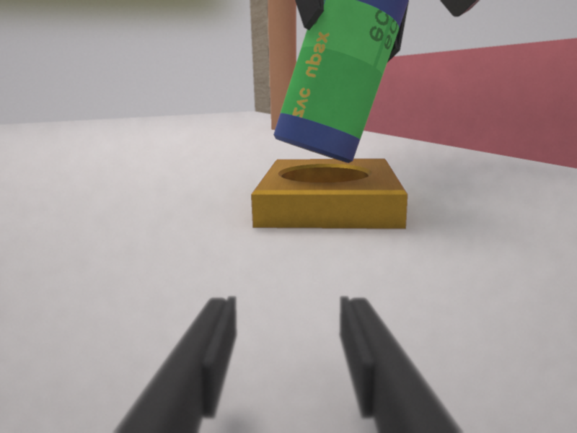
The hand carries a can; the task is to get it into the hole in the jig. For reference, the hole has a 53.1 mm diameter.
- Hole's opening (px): [324, 172]
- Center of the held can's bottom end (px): [312, 151]
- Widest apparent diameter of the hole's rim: 87 px
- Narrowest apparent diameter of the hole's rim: 18 px
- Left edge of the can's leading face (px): [275, 139]
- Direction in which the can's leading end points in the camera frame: [-0.31, 0.94, 0.13]
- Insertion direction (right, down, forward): [0.03, 0.96, 0.29]
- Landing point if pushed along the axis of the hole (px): [312, 173]

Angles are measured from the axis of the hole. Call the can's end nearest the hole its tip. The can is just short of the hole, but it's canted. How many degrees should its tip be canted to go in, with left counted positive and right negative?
-19°

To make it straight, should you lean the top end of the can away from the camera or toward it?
toward

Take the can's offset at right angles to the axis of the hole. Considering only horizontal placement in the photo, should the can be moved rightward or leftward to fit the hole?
It should be moved rightward.

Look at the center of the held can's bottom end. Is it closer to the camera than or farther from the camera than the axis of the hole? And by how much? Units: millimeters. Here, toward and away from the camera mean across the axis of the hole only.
Unclear from this view: probably between 12.0 mm closer and 2.0 mm farther. I'd look again from closer, or from another side.
